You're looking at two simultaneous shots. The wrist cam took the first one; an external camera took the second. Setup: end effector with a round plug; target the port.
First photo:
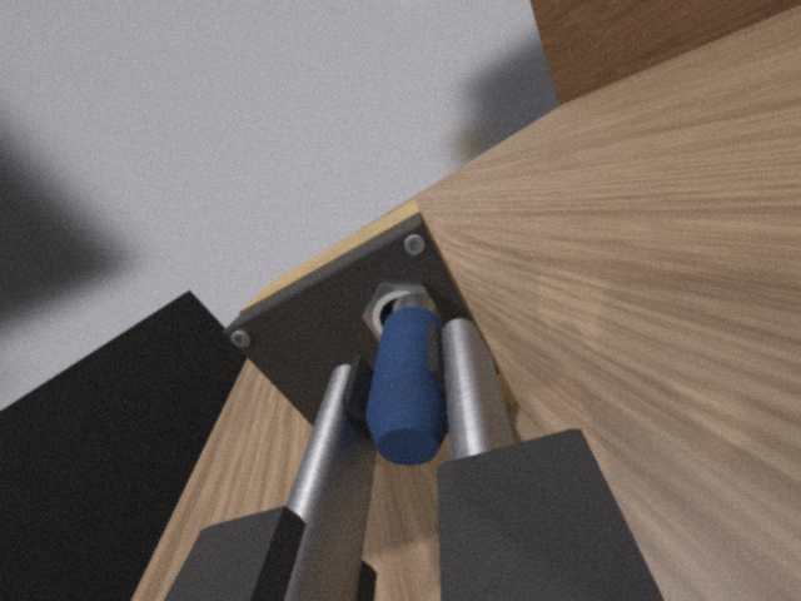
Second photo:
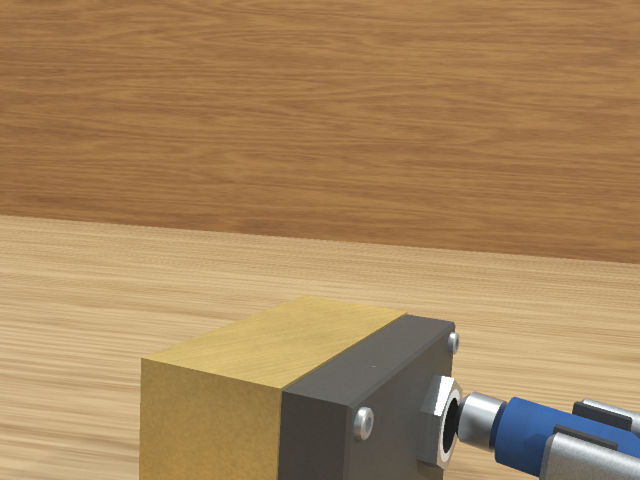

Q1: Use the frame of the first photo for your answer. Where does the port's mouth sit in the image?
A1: (402, 317)

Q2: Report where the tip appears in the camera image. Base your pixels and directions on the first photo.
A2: (415, 308)

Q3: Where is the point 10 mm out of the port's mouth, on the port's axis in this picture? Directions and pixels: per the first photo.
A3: (402, 331)

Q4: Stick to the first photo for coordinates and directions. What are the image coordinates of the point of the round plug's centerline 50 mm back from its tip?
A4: (408, 436)

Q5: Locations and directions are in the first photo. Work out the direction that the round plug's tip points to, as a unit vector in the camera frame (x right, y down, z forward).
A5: [0.04, -0.53, 0.85]

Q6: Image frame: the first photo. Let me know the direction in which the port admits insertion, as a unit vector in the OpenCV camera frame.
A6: [-0.04, -0.43, 0.90]

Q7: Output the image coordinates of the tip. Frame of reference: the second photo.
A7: (461, 414)

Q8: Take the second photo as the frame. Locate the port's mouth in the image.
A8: (450, 425)

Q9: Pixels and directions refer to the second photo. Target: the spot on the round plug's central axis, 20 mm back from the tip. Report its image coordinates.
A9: (527, 436)

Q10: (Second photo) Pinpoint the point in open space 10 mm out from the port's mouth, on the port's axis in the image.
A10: (484, 432)

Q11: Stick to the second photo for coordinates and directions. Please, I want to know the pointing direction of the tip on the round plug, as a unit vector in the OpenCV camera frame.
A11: [-0.84, -0.19, 0.51]

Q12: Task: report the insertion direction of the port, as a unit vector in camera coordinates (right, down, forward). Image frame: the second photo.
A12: [-0.90, -0.11, 0.42]

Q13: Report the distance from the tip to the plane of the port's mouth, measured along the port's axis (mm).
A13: 1.5 mm

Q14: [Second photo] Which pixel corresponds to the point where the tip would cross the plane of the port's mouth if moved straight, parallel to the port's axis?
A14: (456, 413)

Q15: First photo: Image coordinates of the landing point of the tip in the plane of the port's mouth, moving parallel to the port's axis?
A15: (414, 306)

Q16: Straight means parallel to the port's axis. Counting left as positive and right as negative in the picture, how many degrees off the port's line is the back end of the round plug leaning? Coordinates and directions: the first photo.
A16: 5°

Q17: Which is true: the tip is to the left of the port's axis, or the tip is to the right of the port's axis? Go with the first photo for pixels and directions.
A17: Right

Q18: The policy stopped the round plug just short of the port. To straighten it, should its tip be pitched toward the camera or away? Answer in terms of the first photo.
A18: Its tip should be pitched away from the camera.

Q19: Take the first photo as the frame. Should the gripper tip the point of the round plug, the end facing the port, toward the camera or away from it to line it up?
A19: Away from it

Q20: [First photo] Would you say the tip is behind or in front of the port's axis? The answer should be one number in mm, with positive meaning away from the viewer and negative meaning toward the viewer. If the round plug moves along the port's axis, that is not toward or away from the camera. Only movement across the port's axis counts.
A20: -4.1

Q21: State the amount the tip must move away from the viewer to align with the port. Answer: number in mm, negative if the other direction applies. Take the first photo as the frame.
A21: +4.1

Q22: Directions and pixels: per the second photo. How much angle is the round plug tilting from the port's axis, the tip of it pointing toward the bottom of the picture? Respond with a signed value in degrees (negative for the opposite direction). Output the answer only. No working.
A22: -6

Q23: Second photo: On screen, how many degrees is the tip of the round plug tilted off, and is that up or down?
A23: 6°, up

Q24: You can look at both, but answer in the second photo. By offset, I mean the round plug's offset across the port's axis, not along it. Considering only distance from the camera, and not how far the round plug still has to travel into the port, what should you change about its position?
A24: Move it closer to the camera

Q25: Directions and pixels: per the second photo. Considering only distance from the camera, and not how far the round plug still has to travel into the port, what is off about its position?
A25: It is too far from the camera
